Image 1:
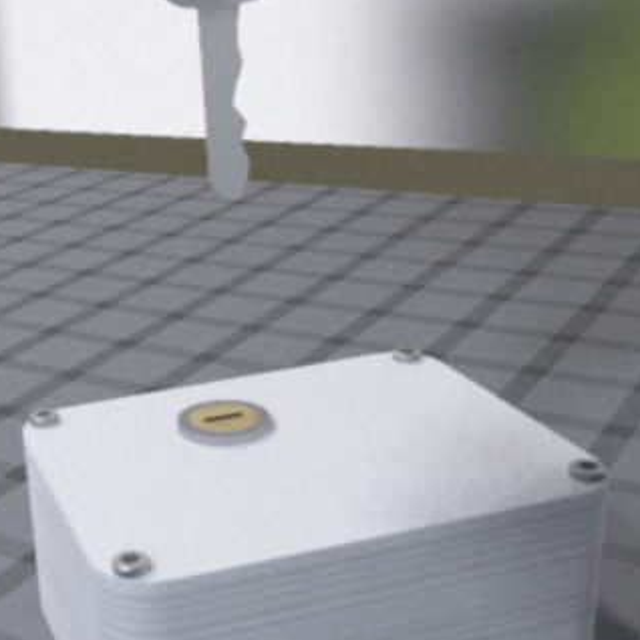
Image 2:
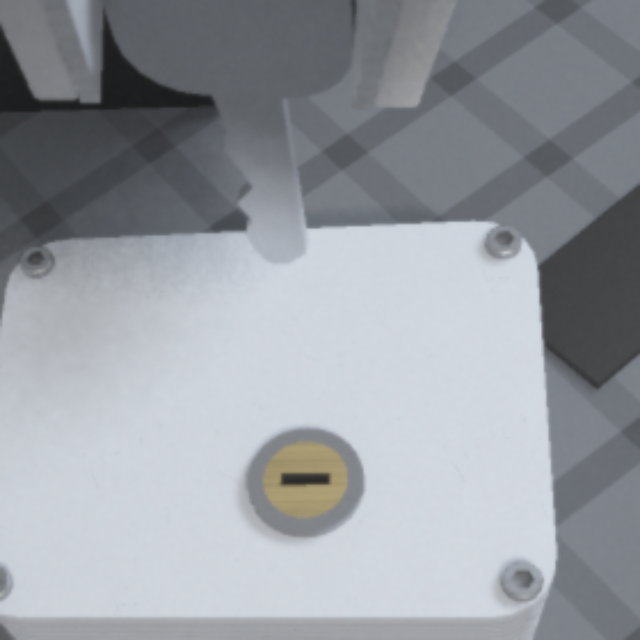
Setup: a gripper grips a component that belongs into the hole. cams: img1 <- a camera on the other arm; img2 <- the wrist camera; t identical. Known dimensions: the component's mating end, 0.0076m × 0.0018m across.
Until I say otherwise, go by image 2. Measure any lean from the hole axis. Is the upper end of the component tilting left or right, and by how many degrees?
Left, 2 degrees

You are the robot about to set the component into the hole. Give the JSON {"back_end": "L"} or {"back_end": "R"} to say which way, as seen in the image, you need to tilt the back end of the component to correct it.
{"back_end": "R"}

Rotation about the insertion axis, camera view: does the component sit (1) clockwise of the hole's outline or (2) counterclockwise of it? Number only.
1

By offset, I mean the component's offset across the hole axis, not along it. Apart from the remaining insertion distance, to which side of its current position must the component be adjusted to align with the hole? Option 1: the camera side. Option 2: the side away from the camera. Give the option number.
1

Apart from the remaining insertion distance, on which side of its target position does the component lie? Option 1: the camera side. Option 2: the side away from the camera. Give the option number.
2

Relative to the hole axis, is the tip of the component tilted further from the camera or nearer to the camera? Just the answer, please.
Further

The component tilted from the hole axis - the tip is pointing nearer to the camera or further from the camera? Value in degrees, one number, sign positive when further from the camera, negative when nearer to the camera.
7
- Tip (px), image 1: x=232, y=198
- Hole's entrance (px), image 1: x=223, y=417
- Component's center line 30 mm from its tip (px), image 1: x=220, y=25
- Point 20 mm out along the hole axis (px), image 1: x=220, y=323
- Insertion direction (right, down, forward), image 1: [0.08, 0.93, 0.37]
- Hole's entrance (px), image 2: x=305, y=479
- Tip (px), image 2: x=279, y=257
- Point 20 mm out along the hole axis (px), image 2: x=295, y=416
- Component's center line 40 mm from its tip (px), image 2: x=235, y=36
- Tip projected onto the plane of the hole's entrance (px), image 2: x=304, y=435
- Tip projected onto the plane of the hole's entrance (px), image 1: x=239, y=432

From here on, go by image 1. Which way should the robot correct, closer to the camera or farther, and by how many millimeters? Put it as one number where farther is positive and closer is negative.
+7 mm

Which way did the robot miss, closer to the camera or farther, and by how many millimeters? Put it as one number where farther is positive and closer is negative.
-7 mm
